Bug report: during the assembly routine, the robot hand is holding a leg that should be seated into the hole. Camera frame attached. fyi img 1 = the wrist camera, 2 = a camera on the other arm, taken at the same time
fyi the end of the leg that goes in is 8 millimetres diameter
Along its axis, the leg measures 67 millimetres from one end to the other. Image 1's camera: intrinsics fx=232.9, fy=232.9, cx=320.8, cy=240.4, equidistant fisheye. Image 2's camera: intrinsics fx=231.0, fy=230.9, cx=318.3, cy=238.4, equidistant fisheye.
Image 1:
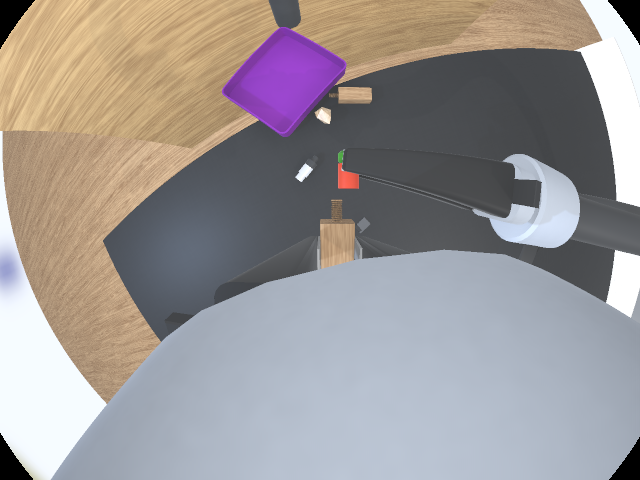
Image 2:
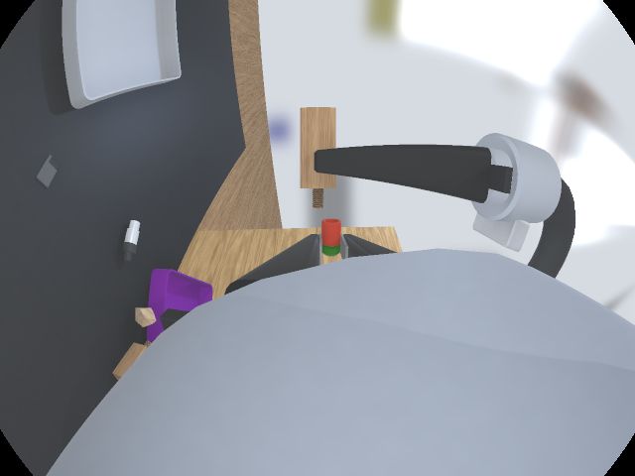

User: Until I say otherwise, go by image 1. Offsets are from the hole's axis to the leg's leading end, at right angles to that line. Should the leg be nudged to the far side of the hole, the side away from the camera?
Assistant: No
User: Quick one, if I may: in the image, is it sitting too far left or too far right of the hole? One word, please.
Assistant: left
